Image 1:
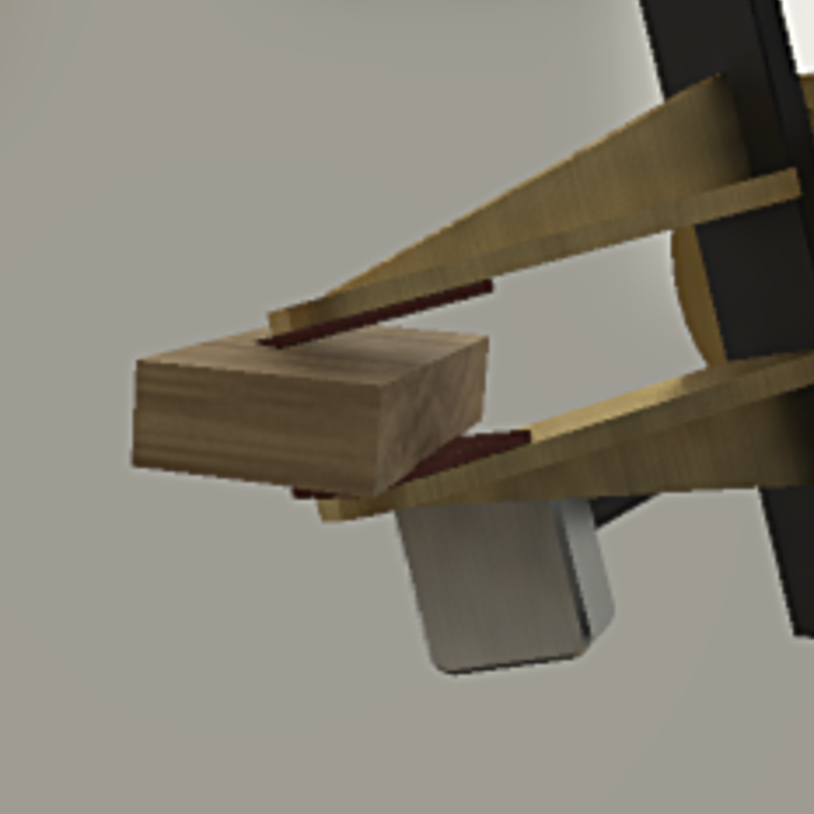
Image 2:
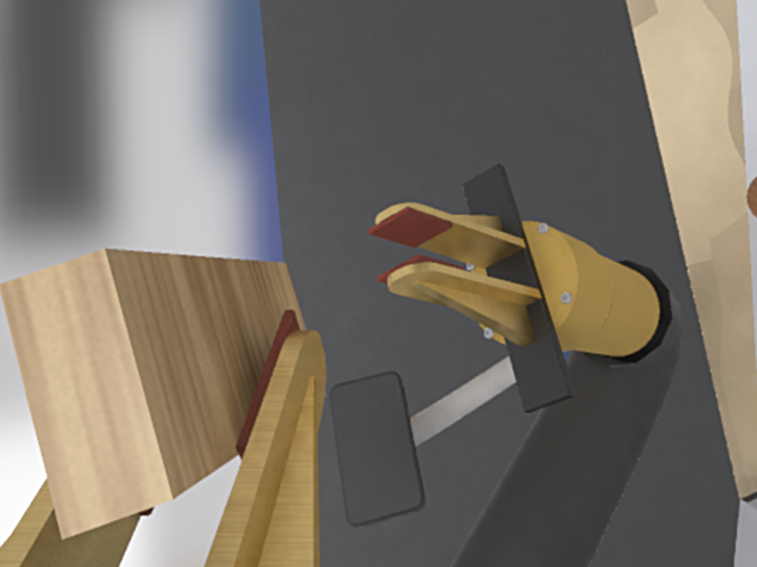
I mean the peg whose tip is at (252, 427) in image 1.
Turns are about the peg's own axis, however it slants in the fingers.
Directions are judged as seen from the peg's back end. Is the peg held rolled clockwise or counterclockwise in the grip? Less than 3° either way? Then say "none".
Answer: Counterclockwise
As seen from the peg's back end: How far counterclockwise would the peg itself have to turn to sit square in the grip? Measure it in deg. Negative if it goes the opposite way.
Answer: -19
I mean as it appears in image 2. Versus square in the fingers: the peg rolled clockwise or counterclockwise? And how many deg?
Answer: Counterclockwise, 19°
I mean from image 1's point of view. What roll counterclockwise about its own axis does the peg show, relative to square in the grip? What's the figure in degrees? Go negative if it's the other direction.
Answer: -19
